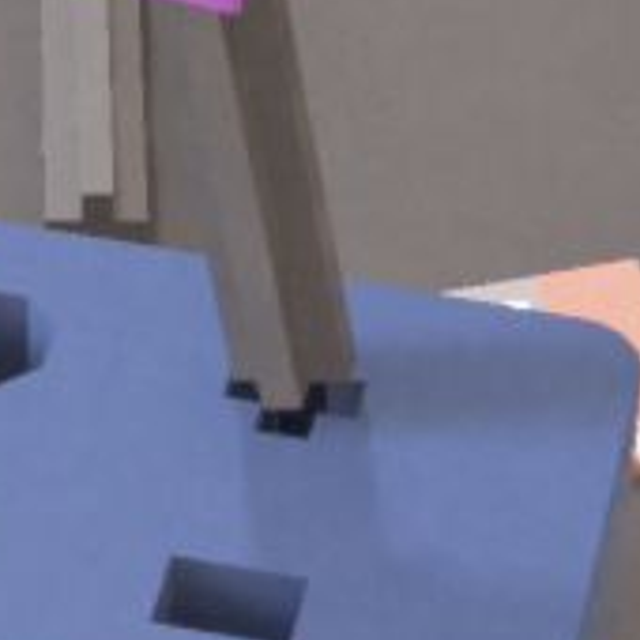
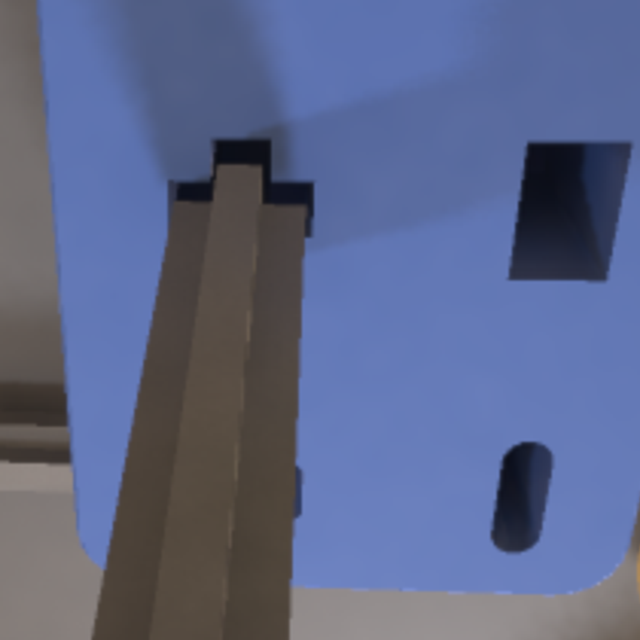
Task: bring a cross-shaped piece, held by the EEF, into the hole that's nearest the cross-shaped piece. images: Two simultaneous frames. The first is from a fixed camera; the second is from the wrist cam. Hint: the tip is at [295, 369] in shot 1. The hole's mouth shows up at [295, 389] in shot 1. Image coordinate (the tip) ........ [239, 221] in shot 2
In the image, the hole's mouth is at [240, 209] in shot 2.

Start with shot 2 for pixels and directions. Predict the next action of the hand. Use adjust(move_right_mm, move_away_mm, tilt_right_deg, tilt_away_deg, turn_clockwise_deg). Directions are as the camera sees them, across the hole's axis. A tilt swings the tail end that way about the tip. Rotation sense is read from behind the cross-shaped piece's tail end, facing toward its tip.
adjust(0.0, -0.1, 1, -12, -1)
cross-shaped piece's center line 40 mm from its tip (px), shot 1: [234, 76]
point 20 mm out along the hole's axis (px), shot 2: [234, 293]
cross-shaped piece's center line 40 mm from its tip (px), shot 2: [206, 515]
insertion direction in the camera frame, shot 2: [0.07, -0.51, 0.86]
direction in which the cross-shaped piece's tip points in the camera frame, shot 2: [0.10, -0.67, 0.73]
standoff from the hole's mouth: 3 mm
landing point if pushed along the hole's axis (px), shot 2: [240, 210]
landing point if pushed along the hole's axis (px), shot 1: [294, 389]
